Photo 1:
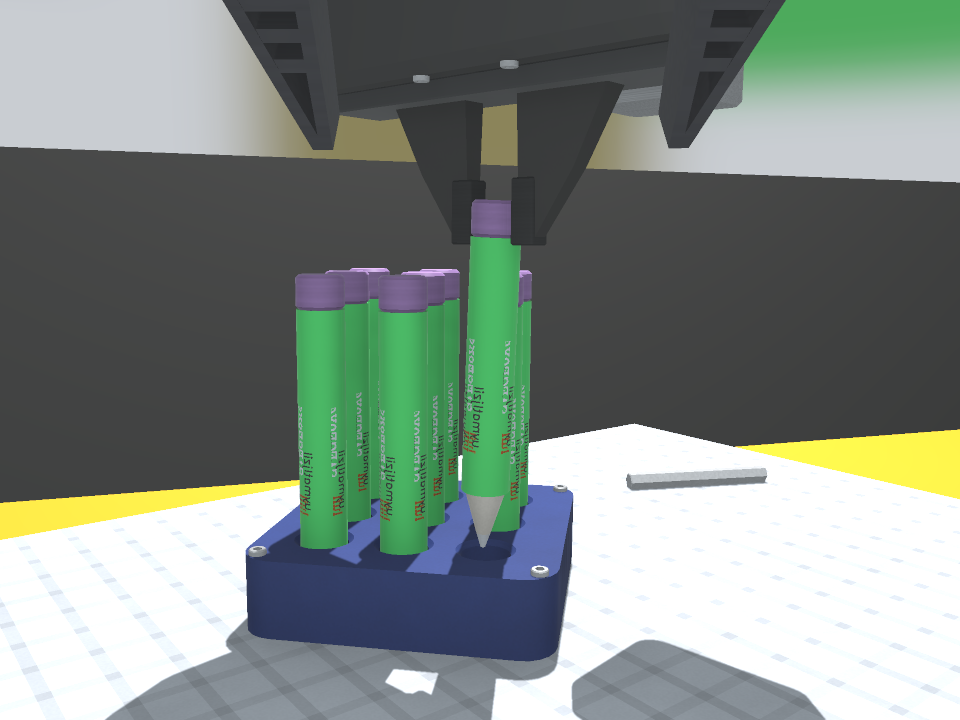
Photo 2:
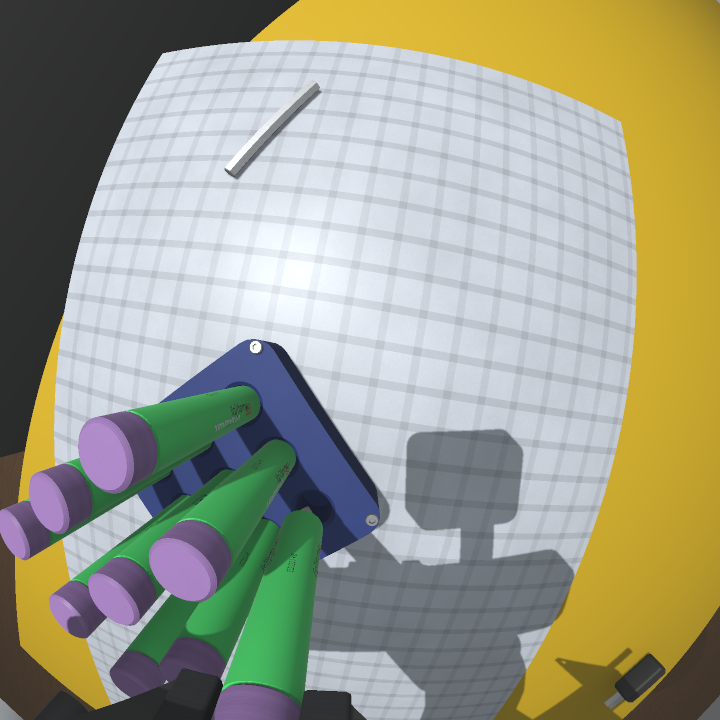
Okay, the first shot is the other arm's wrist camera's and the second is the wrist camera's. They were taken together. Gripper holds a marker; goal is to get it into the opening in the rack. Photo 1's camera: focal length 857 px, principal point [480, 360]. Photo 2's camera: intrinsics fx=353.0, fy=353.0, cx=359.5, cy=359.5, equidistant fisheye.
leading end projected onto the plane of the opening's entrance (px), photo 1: [482, 546]
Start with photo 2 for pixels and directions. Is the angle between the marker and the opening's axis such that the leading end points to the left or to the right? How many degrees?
2 degrees left
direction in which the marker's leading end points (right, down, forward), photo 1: [-0.04, 0.98, 0.17]
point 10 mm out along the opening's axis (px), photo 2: [309, 520]
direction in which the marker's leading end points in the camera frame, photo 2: [-0.04, 0.00, 1.00]
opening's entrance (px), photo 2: [312, 510]
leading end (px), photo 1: [482, 546]
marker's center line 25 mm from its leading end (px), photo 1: [485, 471]
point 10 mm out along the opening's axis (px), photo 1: [486, 519]
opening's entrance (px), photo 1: [485, 549]
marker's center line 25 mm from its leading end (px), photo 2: [300, 535]
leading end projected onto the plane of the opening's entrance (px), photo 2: [307, 507]
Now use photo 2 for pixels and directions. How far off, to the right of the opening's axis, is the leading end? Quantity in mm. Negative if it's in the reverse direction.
-2
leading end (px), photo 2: [307, 508]
